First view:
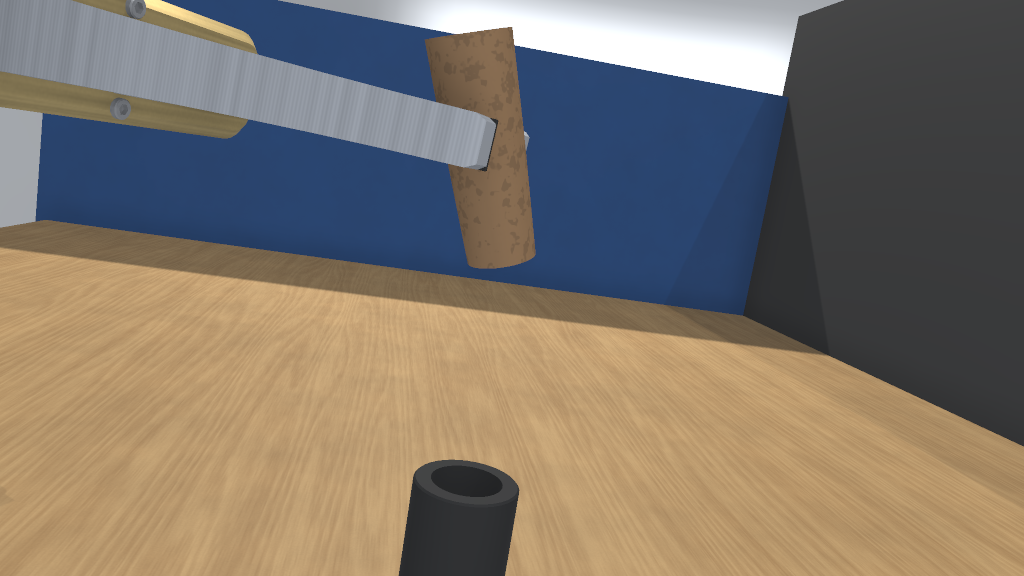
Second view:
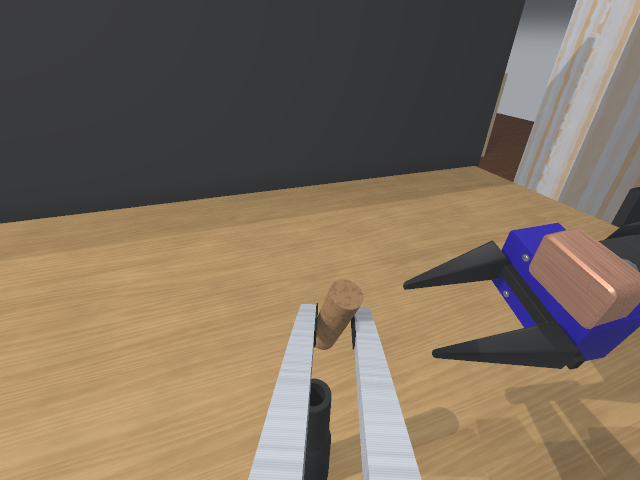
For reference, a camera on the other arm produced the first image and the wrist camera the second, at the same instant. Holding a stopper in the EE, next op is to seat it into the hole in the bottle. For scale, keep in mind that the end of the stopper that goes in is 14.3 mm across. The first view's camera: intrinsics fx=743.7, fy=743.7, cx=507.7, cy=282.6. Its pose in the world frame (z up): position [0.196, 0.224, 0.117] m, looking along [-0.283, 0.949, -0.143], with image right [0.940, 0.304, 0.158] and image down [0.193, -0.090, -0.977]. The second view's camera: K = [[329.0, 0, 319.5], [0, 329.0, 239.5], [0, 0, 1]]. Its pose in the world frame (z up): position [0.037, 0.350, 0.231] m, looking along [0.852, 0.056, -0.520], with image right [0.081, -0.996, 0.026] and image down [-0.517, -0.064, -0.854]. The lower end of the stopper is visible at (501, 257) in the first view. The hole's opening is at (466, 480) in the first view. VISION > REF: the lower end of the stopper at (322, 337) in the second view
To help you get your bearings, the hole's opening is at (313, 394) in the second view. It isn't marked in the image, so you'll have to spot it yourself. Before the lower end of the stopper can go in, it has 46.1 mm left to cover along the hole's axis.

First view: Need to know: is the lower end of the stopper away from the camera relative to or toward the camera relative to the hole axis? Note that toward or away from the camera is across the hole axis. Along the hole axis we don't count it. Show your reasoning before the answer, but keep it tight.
The first view: tip at (501, 257), hole at (466, 480)
The second view: tip at (322, 337), hole at (313, 394)
Let g be the gap along the axis, d the offset away from the first view's camera, and s the offset to the right in the first view
s ≈ -0.2 mm
In the first view it looks 40.6 mm out along the axis: 0.92 g + 0.4 d = 40.6
In the second view it looks 4.1 mm across the axis (right is positive): -0.97 d - 0.22 s = 4.1
Solving: g = 45.9 mm, d = -4.2 mm
=> Toward
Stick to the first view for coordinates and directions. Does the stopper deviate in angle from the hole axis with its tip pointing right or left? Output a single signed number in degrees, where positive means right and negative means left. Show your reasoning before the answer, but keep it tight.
Tip at (501, 257)
30 mm back along its center line: (477, 93)
If it were straight, that would be at (527, 95)
The difference has a component of 48.7 px left
At about 5.63 px/mm, that's 48.7 / 5.63 = 8.7 mm
Its back end leans asin(8.7 / 30) = 17° that way, so its tip points right
=> 17
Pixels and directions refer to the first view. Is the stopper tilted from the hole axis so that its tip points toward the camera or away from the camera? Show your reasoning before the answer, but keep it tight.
If it were straight, the stopper would be seen about 84° from end-on
It's seen about 74° from end-on
Its back end leans 84 - 74 = 10° toward the camera, so its tip points away from the camera
=> Away
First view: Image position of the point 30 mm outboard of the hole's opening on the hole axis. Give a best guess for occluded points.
(489, 336)
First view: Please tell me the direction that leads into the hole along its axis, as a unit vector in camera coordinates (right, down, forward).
[-0.16, 0.98, 0.14]
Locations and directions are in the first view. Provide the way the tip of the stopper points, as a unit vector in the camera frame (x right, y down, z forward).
[0.14, 0.94, 0.30]
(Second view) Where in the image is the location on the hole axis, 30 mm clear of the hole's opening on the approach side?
(313, 360)
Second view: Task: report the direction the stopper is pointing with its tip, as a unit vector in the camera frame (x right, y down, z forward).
[-0.25, 0.67, 0.70]
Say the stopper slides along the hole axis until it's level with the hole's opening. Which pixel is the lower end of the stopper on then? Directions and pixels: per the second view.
(320, 393)
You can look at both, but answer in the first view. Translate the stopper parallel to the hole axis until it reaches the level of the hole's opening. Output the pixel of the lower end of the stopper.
(464, 489)
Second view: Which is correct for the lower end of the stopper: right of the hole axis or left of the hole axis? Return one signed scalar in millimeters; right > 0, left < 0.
4.1
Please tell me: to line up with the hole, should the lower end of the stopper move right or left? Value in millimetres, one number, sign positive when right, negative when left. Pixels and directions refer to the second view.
-4.1
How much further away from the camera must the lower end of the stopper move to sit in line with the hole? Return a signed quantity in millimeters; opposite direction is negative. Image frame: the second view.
-0.9
